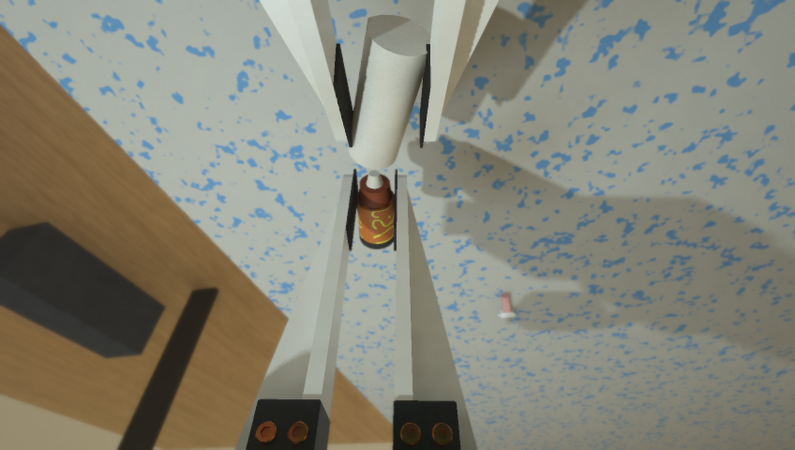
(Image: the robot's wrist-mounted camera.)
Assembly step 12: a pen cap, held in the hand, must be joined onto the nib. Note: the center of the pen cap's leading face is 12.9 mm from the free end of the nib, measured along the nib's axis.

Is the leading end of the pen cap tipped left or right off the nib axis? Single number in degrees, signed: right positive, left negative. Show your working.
Leading end at (372, 150)
30 mm back along its center line: (387, 89)
If it were straight, that would be at (368, 78)
The difference has a component of 18.1 px right
At about 2.94 px/mm, that's 18.1 / 2.94 = 6.2 mm
Its back end leans asin(6.2 / 30) = 12° that way, so its leading end points left
Answer: -12

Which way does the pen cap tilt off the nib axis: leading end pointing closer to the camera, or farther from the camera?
Farther

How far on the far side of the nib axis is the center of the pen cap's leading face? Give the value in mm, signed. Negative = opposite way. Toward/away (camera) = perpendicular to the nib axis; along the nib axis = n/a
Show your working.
Leading end at (372, 150), nib at (374, 173)
Gap along the axis ≈ 12.9 mm
Pushed straight on, it lands at (374, 175)
Its miss has a component of 1.9 px closer to the camera
Scale that way ≈ 1.49 px/mm
Offset = 1.9 / 1.49 = 1.3 mm
Answer: -1.3

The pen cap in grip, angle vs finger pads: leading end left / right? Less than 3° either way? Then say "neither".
Left
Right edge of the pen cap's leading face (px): (396, 152)
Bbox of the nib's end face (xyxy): [369, 170, 379, 176]
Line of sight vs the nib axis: 51°
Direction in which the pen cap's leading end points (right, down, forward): [-0.22, 0.52, 0.82]
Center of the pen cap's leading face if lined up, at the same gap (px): (372, 148)
